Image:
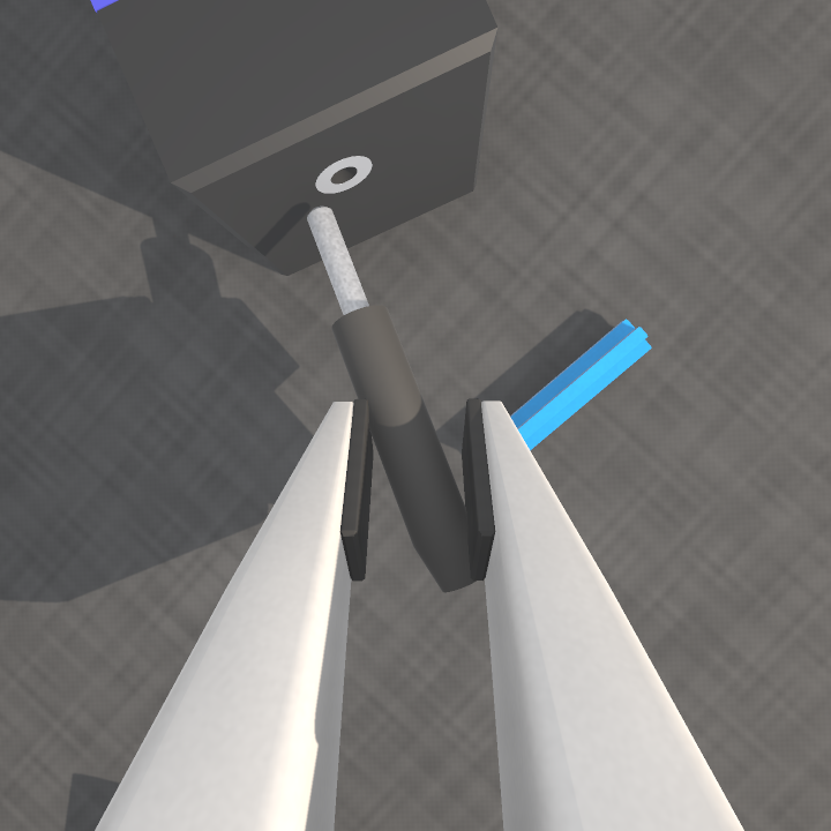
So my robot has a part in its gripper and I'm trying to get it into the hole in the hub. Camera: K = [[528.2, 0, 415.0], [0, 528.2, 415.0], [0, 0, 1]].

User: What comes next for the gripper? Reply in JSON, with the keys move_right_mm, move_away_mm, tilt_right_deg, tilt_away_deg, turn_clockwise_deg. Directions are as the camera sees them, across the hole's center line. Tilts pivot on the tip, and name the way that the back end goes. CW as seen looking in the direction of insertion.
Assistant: {"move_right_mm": 5.7, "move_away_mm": -1.6, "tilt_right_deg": 2, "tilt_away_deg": 7, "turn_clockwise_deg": 0}

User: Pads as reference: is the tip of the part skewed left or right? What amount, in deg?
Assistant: 21 degrees left

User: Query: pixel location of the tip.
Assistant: (318, 211)

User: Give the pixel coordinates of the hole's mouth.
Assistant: (344, 175)

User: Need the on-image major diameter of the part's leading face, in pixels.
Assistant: 18

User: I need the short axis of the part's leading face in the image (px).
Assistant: 10

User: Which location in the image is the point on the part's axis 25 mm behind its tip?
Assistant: (376, 363)

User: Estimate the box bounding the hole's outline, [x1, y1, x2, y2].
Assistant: [330, 166, 357, 183]

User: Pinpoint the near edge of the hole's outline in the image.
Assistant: (341, 168)

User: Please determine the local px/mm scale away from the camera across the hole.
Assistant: 3.3

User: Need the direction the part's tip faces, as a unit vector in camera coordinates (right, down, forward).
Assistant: [-0.36, -0.92, 0.13]

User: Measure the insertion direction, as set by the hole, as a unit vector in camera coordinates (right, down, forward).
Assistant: [-0.40, -0.92, 0.01]

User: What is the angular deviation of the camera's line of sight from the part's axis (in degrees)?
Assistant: 59

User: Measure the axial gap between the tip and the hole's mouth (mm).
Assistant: 3

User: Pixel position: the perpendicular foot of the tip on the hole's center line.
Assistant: (351, 192)

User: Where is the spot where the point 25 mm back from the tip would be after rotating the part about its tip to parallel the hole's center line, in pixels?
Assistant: (384, 364)

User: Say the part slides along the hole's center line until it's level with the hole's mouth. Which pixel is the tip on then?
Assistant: (311, 195)
